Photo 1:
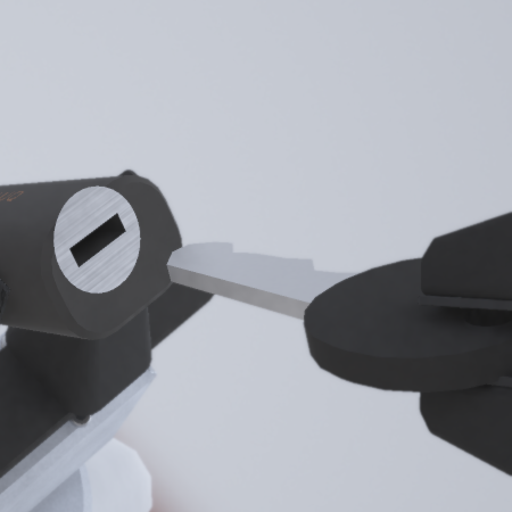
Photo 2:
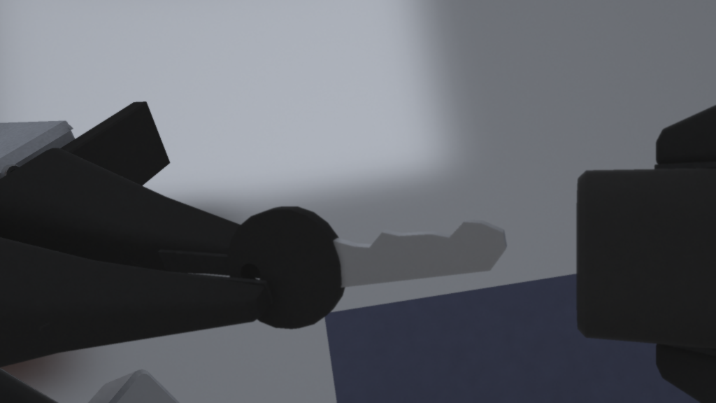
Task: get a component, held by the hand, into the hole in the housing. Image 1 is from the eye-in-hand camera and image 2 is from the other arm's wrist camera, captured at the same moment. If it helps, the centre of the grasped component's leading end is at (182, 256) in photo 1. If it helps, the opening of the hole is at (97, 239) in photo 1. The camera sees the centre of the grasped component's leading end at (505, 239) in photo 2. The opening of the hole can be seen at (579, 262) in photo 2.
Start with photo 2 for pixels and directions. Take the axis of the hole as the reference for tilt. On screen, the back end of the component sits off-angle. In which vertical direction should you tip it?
Up

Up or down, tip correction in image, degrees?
Down 9°

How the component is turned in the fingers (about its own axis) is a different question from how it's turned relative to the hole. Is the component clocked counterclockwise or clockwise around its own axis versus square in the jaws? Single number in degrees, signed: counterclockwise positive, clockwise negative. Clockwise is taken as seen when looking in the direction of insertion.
22

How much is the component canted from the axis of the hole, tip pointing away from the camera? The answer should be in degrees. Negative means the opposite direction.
2

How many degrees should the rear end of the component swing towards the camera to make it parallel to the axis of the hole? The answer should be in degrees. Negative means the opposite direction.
-2

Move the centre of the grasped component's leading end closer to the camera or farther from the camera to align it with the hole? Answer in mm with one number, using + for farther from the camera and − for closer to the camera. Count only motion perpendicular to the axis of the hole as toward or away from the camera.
5.0

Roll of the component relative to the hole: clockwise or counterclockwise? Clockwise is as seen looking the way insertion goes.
Clockwise

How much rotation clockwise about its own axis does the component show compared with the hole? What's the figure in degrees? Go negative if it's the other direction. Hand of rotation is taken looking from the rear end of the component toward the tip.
9

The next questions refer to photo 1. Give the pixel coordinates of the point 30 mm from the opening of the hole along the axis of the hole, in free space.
(263, 242)

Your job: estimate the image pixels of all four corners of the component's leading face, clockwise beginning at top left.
(172, 251), (188, 244), (193, 260), (176, 268)

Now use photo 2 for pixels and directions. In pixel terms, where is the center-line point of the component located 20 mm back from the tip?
(385, 254)

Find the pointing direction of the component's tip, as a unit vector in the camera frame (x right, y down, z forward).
[0.93, -0.15, -0.33]

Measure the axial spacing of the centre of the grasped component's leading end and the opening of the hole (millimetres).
10.9

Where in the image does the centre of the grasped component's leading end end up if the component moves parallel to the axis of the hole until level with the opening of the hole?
(578, 241)

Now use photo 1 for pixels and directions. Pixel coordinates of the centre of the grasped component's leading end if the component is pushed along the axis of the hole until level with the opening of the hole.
(129, 254)

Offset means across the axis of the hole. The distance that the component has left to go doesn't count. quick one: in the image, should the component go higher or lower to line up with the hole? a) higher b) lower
a

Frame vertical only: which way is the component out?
Toward the bottom

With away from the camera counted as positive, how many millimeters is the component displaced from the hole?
5.6 mm

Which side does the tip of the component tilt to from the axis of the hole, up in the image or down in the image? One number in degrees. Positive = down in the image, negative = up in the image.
-7

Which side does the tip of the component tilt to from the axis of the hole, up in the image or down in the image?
Up
